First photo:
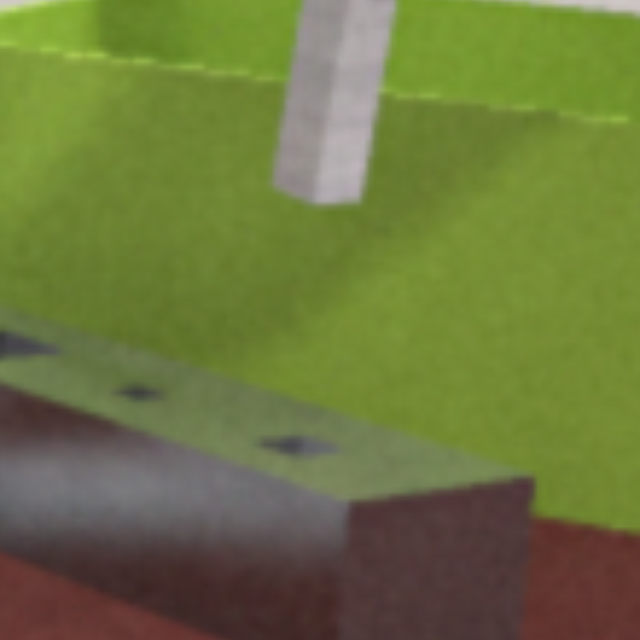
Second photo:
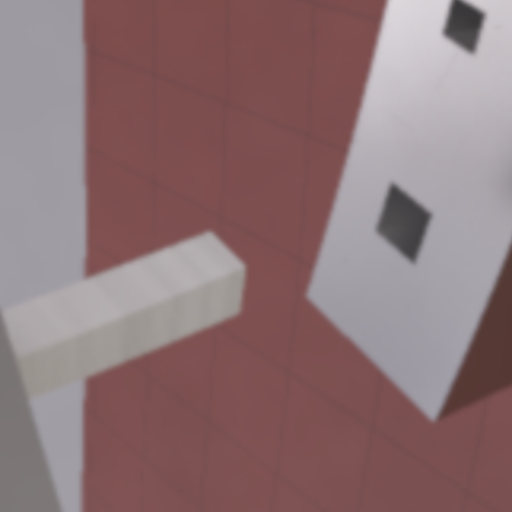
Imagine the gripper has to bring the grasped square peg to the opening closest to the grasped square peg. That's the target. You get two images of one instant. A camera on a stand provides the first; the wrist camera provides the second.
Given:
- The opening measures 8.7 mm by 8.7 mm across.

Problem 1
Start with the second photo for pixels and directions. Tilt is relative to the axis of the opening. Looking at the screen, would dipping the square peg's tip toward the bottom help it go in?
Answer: Yes
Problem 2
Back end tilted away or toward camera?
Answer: away
